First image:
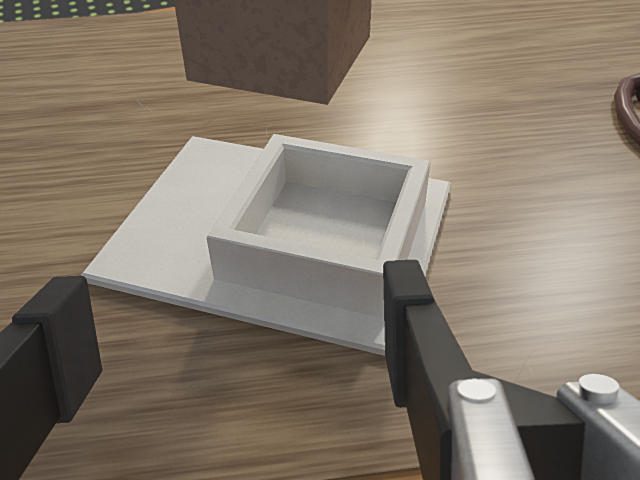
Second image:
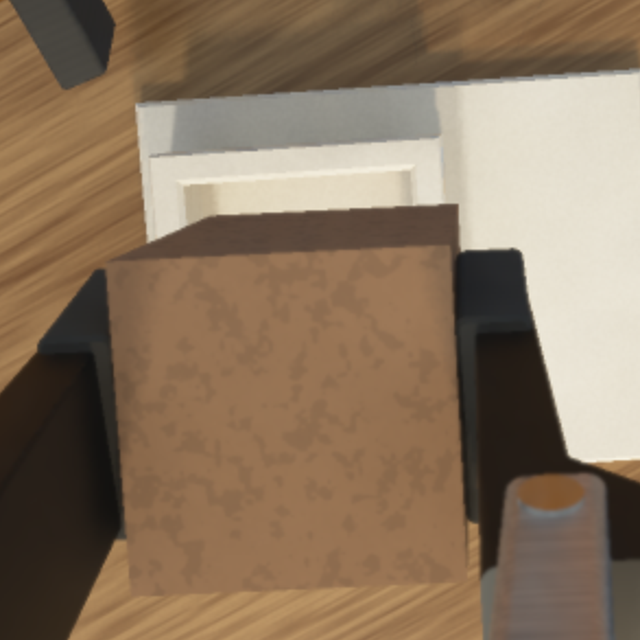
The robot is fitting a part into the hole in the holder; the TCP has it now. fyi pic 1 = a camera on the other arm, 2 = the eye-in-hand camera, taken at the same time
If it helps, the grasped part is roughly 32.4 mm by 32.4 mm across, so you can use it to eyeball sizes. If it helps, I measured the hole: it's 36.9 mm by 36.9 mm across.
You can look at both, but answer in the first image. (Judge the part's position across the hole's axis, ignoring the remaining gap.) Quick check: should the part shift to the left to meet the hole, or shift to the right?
It should shift to the right.
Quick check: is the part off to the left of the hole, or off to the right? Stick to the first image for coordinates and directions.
It's off to the left.
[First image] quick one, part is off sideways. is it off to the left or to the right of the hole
to the left
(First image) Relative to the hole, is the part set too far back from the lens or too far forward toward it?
Too far back from the lens, 3.6 mm.
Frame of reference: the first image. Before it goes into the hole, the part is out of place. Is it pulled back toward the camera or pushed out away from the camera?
Pushed out
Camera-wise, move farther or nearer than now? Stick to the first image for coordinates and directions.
Nearer
